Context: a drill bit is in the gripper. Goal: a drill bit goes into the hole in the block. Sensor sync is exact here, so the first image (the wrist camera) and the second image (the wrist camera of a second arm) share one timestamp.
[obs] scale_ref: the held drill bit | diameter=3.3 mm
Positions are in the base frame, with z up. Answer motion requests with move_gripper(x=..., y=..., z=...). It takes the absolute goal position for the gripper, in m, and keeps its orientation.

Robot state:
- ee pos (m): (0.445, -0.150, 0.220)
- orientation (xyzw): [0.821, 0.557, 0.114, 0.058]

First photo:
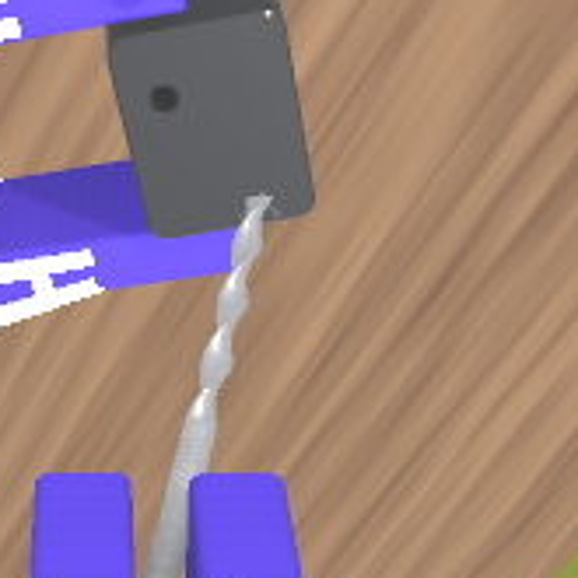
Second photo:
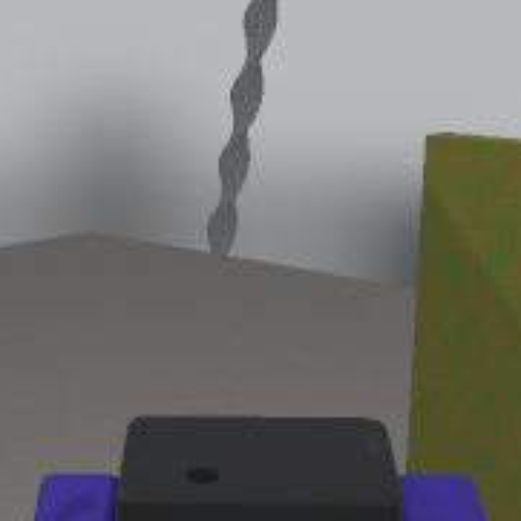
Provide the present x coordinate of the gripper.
0.445
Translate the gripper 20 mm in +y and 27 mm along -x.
move_gripper(x=0.418, y=-0.130, z=0.220)
